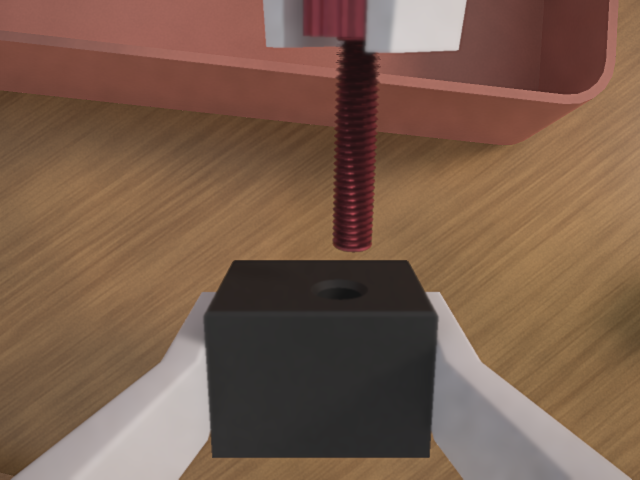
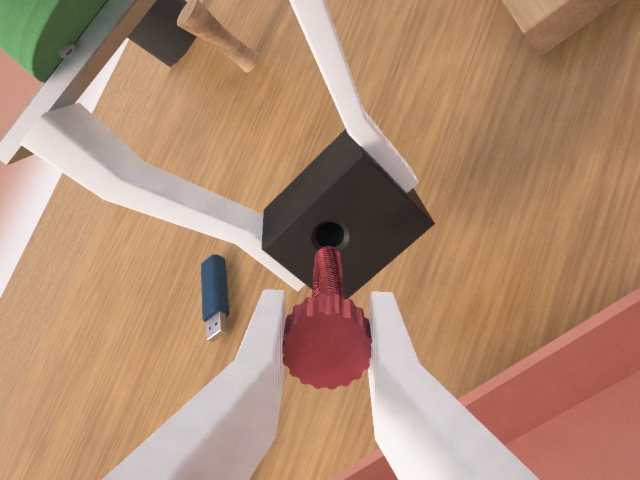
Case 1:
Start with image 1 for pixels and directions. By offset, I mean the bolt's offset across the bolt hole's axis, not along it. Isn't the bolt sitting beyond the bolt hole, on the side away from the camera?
Yes

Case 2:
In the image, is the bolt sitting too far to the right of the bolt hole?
Yes

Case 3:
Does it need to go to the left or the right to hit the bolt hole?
left

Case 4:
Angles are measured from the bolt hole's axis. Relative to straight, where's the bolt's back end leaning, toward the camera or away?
It's leaning toward the camera.
